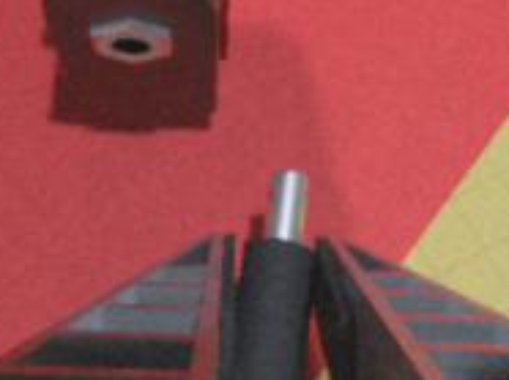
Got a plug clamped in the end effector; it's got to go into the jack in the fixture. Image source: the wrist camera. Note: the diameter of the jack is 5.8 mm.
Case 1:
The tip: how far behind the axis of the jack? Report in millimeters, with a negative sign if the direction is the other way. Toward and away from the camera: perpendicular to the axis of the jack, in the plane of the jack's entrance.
14

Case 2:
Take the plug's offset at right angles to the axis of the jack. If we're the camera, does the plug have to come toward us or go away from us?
toward us

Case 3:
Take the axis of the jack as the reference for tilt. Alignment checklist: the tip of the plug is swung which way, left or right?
right

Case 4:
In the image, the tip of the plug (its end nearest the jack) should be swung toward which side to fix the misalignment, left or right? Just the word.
left

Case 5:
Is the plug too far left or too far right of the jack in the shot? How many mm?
Right, 23 mm

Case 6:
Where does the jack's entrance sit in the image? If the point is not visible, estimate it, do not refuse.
(130, 46)

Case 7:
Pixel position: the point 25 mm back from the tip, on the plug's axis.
(267, 355)

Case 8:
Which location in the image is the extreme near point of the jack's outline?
(129, 37)

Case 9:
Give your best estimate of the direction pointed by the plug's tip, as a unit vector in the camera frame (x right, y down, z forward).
[0.17, -0.85, 0.50]

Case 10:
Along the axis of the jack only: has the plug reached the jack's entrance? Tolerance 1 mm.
no

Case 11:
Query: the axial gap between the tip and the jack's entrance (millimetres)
13 mm

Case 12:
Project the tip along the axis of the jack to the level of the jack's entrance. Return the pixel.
(289, 90)

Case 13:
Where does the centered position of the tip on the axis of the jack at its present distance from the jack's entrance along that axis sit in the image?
(123, 134)
